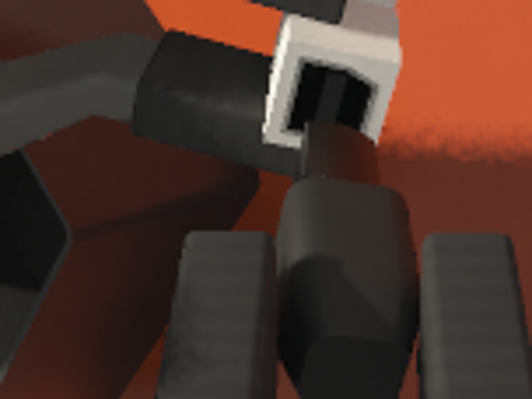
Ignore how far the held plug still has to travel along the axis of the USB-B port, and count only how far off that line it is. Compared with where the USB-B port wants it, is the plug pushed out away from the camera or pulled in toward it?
Pushed out
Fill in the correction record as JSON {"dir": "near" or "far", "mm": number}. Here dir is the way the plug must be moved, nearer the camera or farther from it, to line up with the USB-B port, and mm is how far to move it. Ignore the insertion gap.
{"dir": "near", "mm": 1.5}
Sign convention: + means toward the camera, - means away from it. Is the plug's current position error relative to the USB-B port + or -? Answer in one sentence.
The error is -.
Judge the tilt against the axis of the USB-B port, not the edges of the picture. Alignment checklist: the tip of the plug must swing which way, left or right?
right
